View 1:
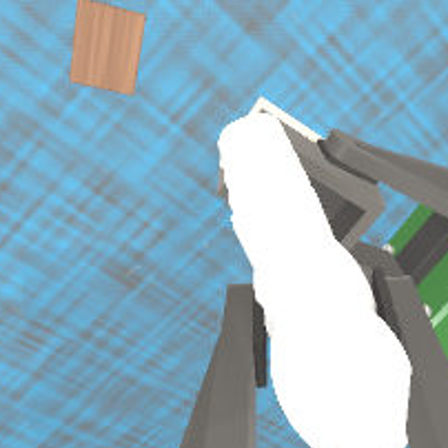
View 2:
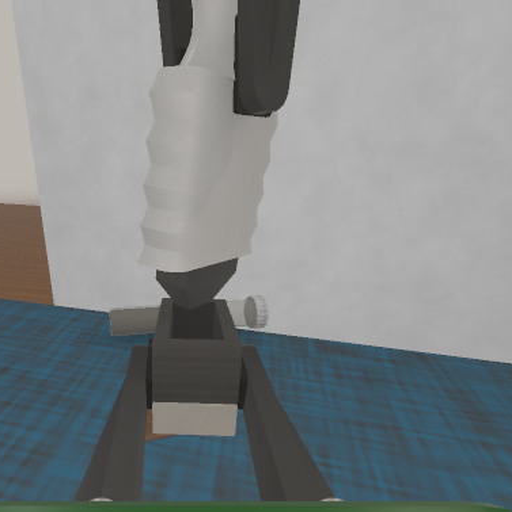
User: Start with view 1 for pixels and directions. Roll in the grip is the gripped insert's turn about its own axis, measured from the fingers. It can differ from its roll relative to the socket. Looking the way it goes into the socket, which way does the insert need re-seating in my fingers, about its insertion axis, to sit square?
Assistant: Clockwise
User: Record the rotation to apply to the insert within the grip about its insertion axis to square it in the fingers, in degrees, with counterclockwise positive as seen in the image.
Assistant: -19.8°
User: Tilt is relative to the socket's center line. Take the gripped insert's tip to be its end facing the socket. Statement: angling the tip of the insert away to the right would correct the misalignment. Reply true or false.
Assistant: true
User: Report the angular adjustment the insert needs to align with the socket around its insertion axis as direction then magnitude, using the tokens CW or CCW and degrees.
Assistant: CCW 33.9
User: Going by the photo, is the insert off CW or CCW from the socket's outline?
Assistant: It's off 33.9° CW.
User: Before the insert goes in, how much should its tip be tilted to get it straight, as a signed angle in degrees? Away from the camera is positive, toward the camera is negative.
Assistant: -2.2°
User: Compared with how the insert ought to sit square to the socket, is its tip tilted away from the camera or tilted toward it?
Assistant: Away from the camera
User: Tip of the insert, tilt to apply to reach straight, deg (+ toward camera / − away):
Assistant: 2.2°
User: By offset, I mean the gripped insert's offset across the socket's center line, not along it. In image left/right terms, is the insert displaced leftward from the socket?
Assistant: Yes
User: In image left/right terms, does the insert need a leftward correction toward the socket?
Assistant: No
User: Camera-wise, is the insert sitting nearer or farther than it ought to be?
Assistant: nearer
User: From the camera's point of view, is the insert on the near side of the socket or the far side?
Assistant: The near side.
